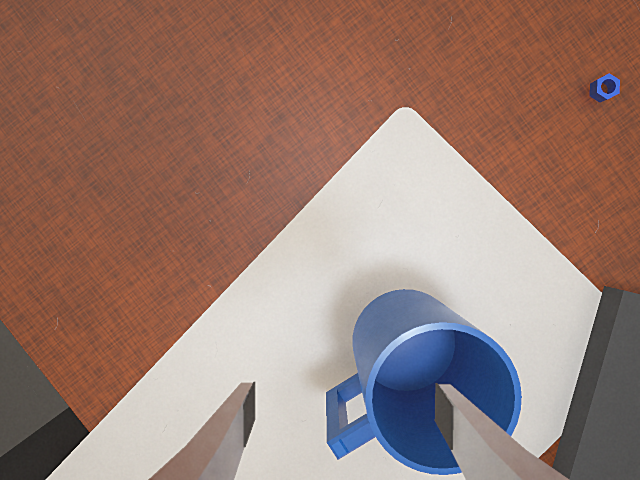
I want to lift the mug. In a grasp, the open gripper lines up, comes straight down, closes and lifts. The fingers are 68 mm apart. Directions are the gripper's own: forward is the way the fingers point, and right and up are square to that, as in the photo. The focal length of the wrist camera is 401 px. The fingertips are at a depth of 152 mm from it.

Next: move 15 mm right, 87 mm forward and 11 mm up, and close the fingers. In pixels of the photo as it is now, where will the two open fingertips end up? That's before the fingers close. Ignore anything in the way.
(306, 316) and (421, 317)

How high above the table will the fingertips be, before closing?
68 mm

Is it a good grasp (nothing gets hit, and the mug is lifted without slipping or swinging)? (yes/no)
no
